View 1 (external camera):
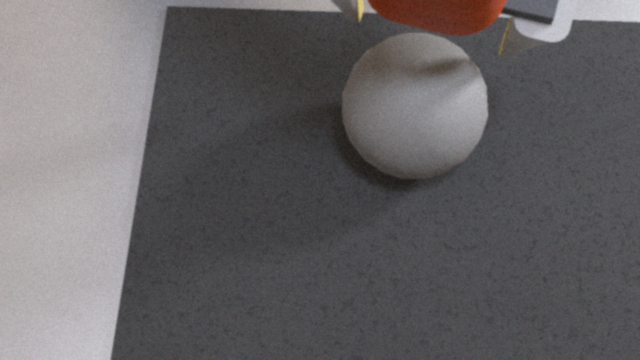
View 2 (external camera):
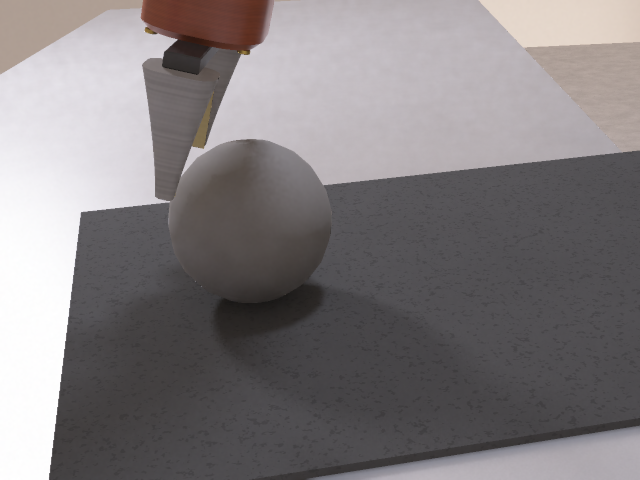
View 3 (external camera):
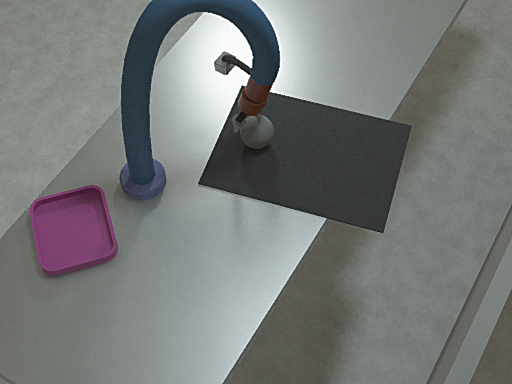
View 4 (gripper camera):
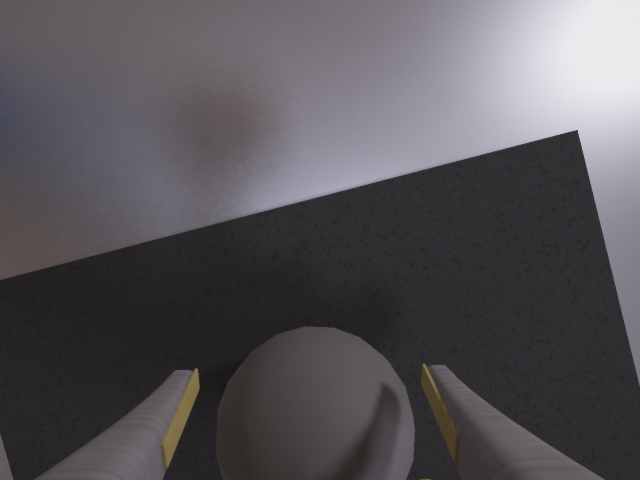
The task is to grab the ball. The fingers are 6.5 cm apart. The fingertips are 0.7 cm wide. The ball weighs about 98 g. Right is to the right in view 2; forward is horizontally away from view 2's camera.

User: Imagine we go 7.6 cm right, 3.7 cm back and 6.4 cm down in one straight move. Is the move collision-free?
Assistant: No.
